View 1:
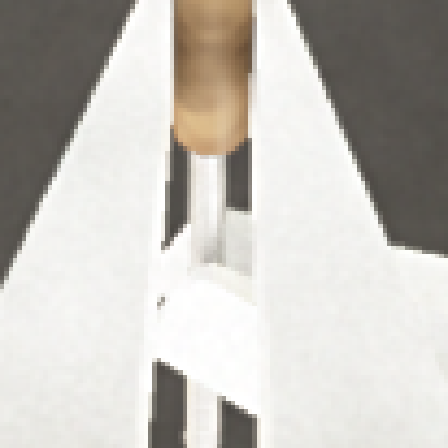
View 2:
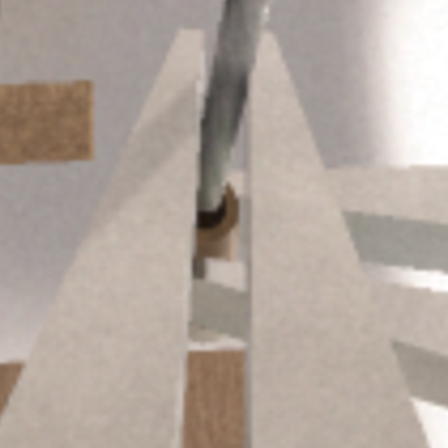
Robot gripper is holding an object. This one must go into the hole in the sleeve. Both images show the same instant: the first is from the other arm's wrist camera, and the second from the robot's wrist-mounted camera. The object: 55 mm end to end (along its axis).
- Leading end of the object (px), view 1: [208, 143]
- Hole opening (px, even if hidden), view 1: [210, 124]
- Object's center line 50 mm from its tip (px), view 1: [202, 418]
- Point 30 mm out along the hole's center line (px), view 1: [207, 281]
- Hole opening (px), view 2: [204, 207]
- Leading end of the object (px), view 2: [204, 194]
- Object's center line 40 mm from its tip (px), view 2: [238, 40]
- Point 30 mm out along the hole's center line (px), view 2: [205, 99]
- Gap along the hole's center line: 3.4 mm
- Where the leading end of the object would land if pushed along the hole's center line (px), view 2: [204, 205]
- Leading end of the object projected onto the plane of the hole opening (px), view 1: [209, 124]
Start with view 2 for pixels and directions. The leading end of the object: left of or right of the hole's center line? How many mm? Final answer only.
0.0 mm
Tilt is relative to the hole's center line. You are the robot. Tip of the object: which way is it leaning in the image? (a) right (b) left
b
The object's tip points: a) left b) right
a
